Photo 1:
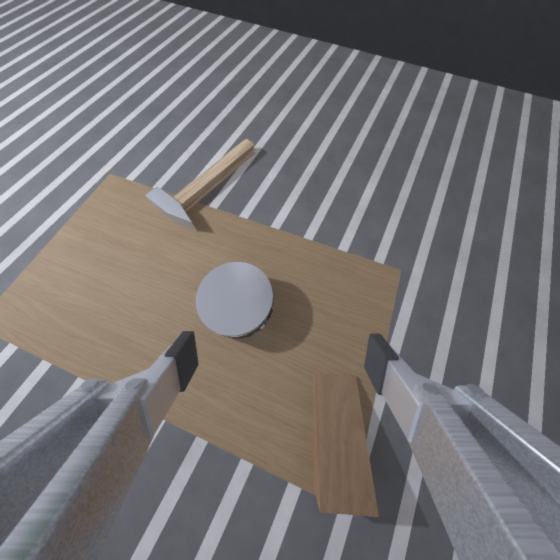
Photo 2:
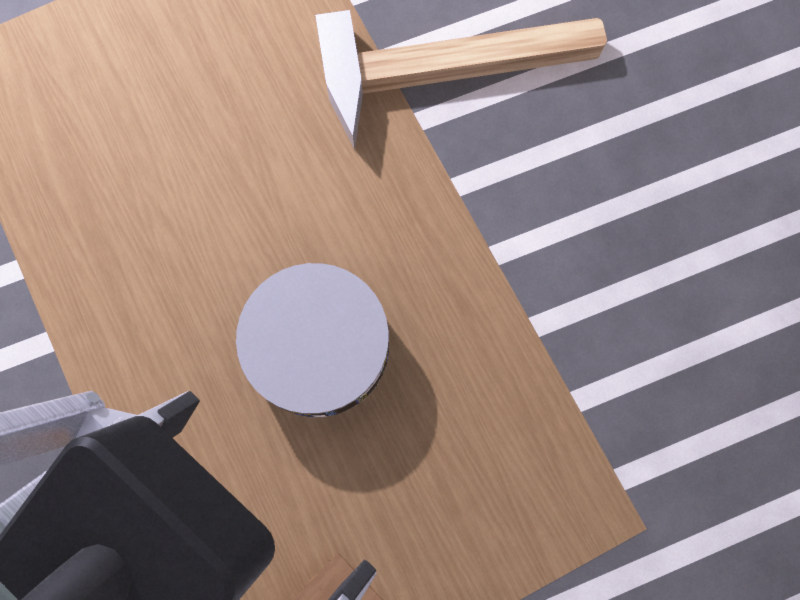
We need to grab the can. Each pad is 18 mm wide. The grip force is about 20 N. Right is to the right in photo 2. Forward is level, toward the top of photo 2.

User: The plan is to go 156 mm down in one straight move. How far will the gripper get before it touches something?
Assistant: About 141 mm
